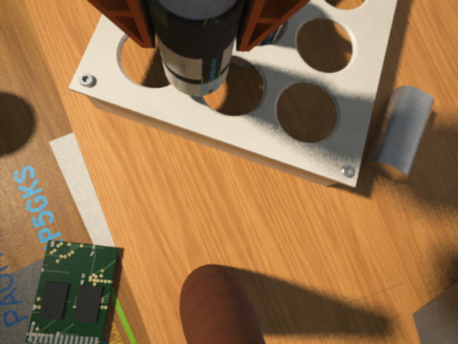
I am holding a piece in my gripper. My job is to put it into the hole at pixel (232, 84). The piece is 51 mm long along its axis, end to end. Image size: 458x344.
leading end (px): [196, 65]
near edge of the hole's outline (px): [227, 114]
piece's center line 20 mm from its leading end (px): [196, 39]
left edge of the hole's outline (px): [200, 76]
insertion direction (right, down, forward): [-0.14, 0.16, 0.98]
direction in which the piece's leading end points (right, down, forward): [-0.11, 0.10, 0.99]
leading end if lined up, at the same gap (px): [235, 75]
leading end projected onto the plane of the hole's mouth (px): [195, 75]
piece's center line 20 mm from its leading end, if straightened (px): [198, 36]
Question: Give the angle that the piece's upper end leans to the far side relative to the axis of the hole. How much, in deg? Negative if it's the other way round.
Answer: -4
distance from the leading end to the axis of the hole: 1.67 cm
